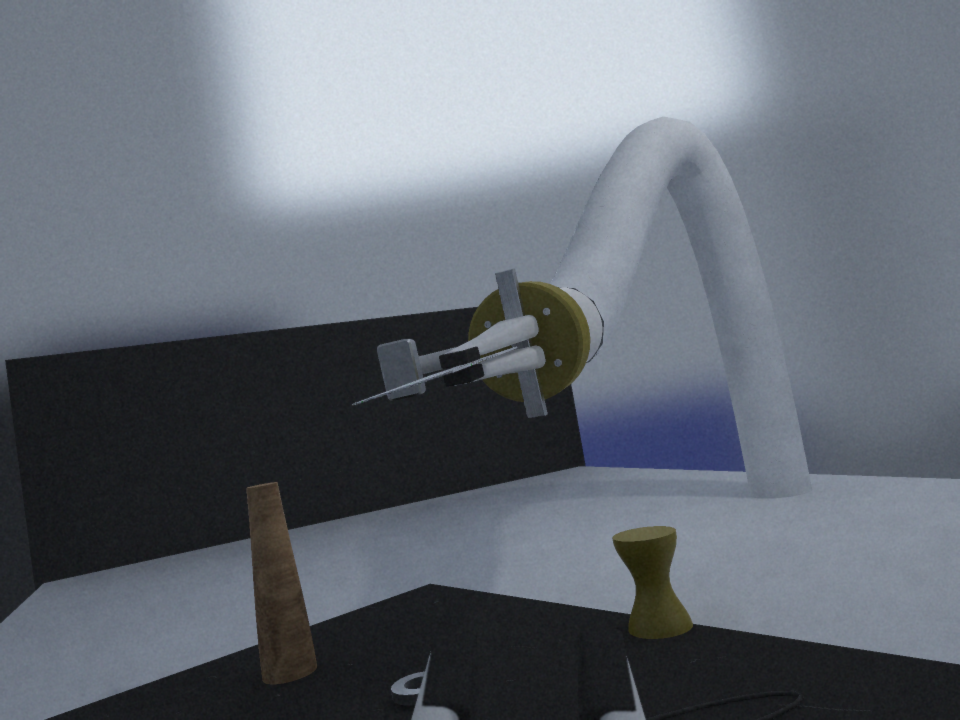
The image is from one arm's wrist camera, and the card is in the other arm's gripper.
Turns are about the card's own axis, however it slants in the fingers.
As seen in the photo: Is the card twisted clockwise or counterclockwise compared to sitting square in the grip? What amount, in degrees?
6° counterclockwise
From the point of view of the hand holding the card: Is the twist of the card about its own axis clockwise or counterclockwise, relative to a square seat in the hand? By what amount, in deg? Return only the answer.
6° clockwise
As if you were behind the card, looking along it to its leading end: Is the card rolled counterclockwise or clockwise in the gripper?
clockwise
